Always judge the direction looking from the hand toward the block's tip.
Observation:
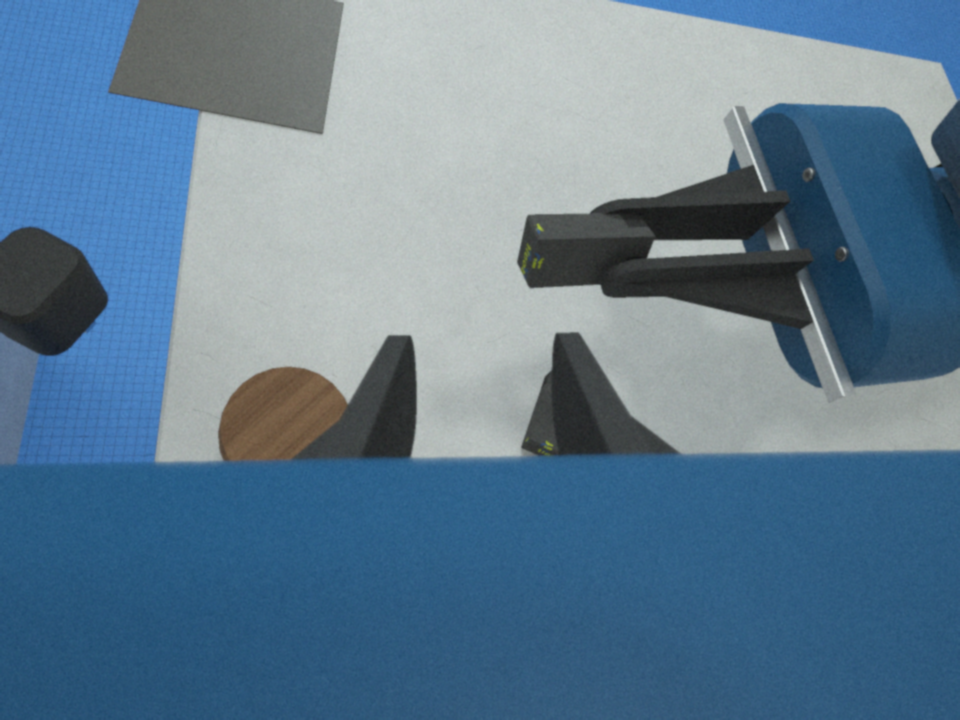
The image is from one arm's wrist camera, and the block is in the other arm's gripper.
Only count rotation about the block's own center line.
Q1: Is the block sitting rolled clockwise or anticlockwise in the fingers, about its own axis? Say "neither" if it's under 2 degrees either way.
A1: clockwise
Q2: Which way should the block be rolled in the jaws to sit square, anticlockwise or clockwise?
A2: anticlockwise
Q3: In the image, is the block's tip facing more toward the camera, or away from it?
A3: toward
